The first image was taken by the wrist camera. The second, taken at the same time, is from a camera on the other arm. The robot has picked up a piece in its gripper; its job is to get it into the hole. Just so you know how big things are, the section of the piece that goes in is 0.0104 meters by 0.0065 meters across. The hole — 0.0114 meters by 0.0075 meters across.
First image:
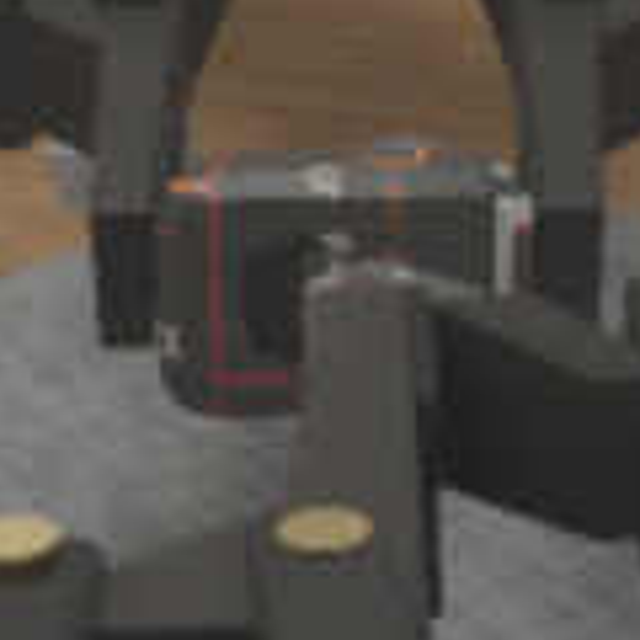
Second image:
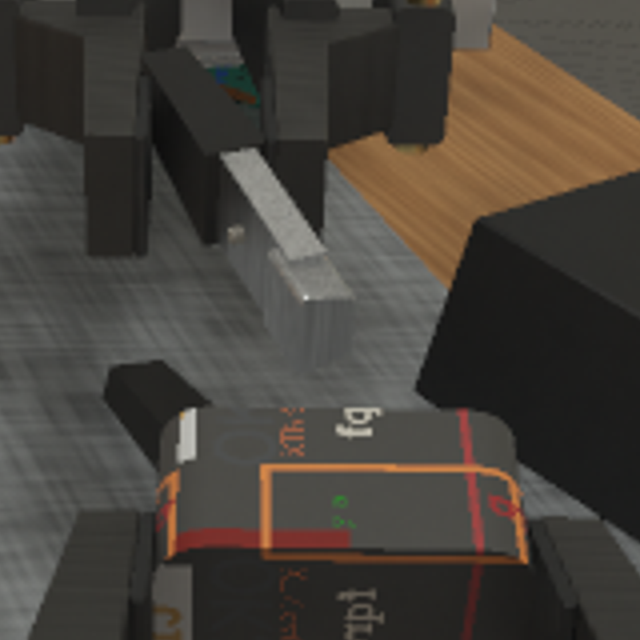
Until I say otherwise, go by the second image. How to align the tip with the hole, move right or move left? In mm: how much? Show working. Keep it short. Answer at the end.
Tip at (326, 332), hole at (387, 480)
Gap along the axis ≈ 20.4 mm
Pushed straight in, it lands at (333, 471)
Its miss has a component of 53.7 px left
Scale that way ≈ 10.65 px/mm
Offset = 53.7 / 10.65 = 5.0 mm
Answer: right, 5.0 mm

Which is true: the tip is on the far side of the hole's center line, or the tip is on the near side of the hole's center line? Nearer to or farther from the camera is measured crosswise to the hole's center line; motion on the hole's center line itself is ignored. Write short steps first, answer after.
Tip at (326, 332), hole at (387, 480)
Gap along the axis ≈ 20.4 mm
Pushed straight in, it lands at (333, 471)
Its miss has a component of 11.8 px to the near side
Scale that way ≈ 7.64 px/mm
Offset = 11.8 / 7.64 = 1.5 mm
Answer: near side
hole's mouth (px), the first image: (284, 300)
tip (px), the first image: (341, 329)
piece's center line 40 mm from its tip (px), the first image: (572, 427)
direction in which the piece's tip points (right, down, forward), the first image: [-0.37, -0.13, 0.92]
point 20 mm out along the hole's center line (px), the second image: (376, 344)
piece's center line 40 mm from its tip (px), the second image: (190, 126)
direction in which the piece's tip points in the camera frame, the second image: [0.37, 0.66, -0.66]
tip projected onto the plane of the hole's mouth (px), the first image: (345, 288)
